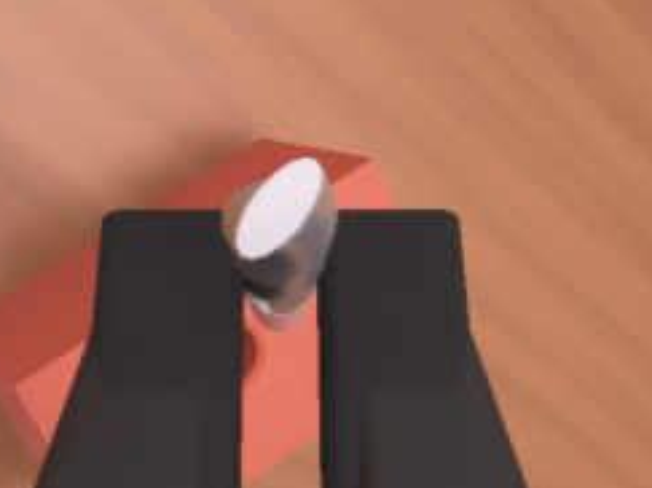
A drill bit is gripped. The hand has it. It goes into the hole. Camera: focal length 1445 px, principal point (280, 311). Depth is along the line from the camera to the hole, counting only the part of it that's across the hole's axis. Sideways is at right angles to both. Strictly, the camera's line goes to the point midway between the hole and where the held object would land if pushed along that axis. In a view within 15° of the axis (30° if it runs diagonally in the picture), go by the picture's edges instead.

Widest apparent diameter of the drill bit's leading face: 47 px
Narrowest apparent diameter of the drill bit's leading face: 46 px
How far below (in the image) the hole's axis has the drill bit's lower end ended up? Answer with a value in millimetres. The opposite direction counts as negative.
-8.3
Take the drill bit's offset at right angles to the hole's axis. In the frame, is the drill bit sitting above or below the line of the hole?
Above
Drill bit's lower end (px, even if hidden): (279, 302)
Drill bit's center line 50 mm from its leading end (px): (279, 264)
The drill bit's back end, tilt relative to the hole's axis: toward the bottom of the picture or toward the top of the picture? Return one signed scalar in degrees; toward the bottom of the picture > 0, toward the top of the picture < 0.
-2
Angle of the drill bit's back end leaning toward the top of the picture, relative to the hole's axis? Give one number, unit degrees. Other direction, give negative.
2
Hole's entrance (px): (226, 356)
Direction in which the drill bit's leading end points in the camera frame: [0.00, 0.06, 1.00]
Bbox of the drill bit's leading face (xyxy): [256, 279, 303, 326]
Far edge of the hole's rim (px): (255, 370)
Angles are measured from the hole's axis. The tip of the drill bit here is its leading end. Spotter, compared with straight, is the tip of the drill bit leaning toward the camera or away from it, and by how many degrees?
Away from the camera, 27°
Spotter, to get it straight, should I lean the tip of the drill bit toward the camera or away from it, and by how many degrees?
Toward the camera, 27°
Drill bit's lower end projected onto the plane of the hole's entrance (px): (248, 289)
